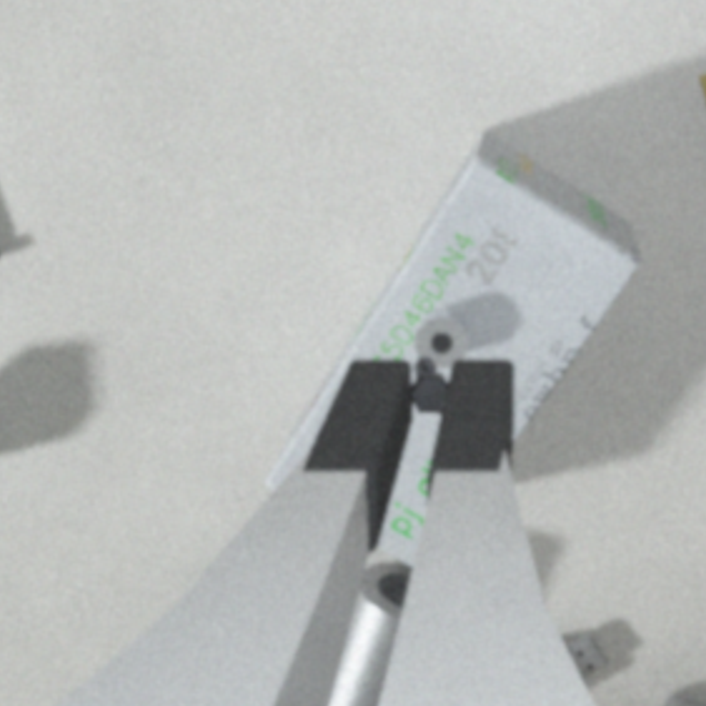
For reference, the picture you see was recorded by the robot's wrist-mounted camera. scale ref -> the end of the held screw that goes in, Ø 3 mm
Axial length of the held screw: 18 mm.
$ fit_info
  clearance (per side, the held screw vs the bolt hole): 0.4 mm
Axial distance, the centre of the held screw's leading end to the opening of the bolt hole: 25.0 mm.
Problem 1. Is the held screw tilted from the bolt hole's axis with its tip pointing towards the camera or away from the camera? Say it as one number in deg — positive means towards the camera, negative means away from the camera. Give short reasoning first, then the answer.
Tip at [424, 367]
10 mm back along its center line: [428, 381]
If it were straight, that would be at [416, 396]
The difference has a component of 16.4 px towards the camera
At about 7.1 px/mm, that's 16.4 / 7.1 = 2.3 mm
Its rear end leans asin(2.3 / 10) = 13° that way, so its tip points away from the camera
So: -13

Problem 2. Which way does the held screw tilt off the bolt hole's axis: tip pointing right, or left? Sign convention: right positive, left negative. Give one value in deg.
-6

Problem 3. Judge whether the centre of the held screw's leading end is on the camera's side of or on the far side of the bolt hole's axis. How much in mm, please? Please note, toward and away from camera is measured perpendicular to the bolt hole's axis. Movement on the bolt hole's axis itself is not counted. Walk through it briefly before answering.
Tip at [424, 367], bolt hole at [441, 343]
Gap along the axis ≈ 25.0 mm
Pushed straight in, it lands at [441, 307]
Its miss has a component of 34.9 px towards the camera
Scale that way ≈ 5.78 px/mm
Offset = 34.9 / 5.78 = 6.0 mm
So: Camera's side, 6.0 mm

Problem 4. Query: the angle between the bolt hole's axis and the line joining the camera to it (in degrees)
22 deg

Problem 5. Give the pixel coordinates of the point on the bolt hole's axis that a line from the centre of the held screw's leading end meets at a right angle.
[424, 408]
